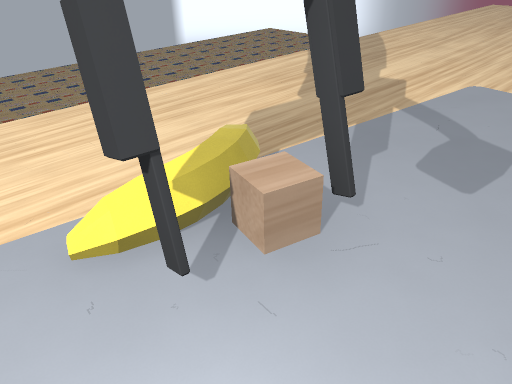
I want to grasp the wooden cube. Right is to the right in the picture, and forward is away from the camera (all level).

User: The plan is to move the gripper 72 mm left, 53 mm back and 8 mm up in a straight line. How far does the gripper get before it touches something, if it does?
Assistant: About 16 mm
